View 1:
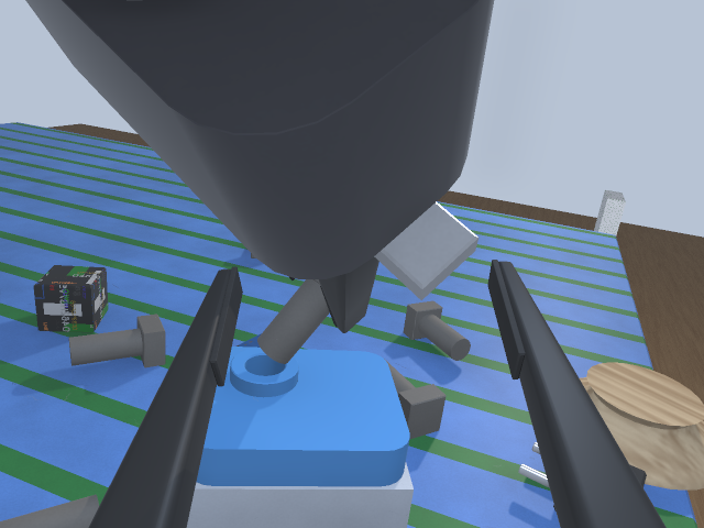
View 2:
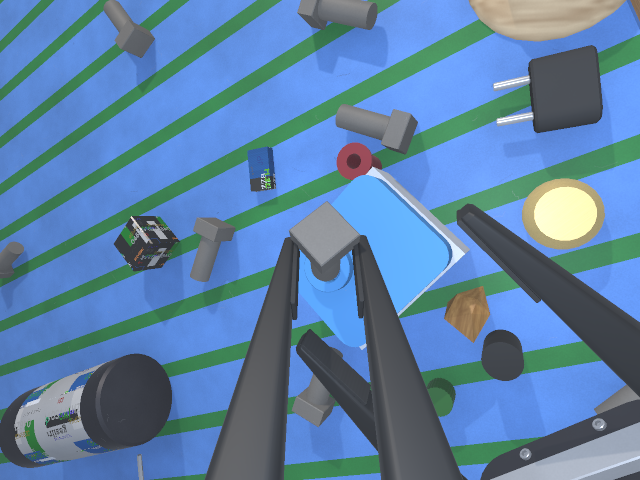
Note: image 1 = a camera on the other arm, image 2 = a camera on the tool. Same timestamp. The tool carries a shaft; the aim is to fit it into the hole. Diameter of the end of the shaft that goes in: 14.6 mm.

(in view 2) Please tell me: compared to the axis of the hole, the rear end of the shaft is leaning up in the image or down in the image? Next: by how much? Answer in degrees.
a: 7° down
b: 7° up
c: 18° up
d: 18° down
c
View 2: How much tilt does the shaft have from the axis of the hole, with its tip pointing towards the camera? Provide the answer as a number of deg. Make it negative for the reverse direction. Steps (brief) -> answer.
Tip at (325, 267)
30 mm back along its center line: (324, 245)
If it were straight, that would be at (298, 274)
The difference has a component of 28.2 px closer to the camera
At about 2.04 px/mm, that's 28.2 / 2.04 = 13.8 mm
Its rear end leans asin(13.8 / 30) = 27° that way, so its tip points farther from the camera
Answer: -27
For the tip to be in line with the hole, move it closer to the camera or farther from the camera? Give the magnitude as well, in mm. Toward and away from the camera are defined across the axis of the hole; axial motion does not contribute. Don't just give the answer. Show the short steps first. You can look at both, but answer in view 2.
View 2: tip at (325, 267), hole at (326, 267)
View 1: tip at (273, 350), hole at (265, 364)
Let g be the gap along the axis, d the offset away from view 2's camera, and s the offset downward in view 2
s ≈ -0.3 mm
In view 2 it looks 0.2 mm out along the axis: 0.42 g + 0.91 d = 0.2
In view 1 it looks 5.3 mm out along the axis: 0.85 g + 0.26 d - 0.45 s = 5.3
Solving: g = 7.0 mm, d = -3.0 mm
Answer: 3.0 mm farther
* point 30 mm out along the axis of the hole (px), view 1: (269, 292)
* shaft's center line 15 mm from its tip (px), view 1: (297, 320)
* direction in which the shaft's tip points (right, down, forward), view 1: [-0.63, 0.75, 0.19]
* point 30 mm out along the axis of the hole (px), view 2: (299, 274)
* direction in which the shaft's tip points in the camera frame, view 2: [0.03, 0.39, 0.92]
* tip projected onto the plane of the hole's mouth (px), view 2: (330, 266)
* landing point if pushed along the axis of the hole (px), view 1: (272, 366)
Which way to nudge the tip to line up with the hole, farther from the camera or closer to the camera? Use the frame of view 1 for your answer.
farther
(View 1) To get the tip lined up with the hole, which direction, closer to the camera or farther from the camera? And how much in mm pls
1.2 mm farther
